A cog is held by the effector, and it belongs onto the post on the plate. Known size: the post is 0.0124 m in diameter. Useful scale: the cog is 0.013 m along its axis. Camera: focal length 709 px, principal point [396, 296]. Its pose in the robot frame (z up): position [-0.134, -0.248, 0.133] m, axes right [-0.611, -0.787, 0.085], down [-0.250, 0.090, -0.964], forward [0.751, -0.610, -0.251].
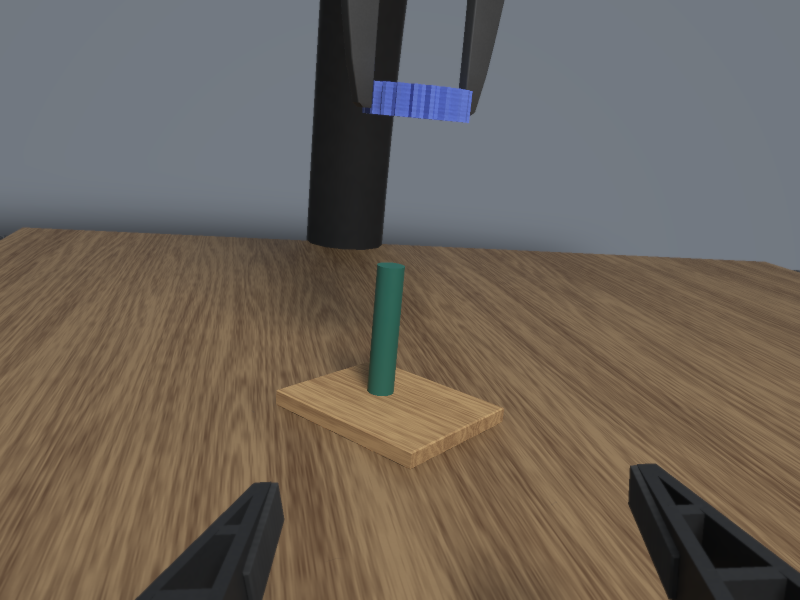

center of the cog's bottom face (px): [415, 117]
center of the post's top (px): [391, 265]
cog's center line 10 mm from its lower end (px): [417, 93]
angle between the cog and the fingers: 1.0°
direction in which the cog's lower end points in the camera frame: [-0.09, 0.97, 0.24]
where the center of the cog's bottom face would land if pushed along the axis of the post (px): [402, 263]
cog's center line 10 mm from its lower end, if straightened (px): [417, 93]
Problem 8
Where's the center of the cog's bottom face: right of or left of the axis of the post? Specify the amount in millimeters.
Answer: right, 5.0 mm
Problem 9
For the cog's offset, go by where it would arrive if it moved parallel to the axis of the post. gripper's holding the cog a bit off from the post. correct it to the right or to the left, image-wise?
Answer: to the left
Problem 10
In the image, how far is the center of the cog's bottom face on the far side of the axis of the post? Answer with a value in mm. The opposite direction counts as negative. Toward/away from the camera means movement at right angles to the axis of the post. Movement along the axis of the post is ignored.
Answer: 7.0
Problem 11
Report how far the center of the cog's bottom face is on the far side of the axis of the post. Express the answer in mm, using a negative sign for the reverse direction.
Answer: 7.0
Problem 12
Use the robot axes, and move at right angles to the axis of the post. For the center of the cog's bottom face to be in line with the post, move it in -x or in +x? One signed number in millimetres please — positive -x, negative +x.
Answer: 2.3
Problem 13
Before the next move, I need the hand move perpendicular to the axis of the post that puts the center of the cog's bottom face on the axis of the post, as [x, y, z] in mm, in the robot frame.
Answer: [-2.3, 8.3, 0.0]
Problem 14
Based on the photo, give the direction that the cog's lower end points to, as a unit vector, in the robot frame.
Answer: [0.00, 0.01, -1.00]
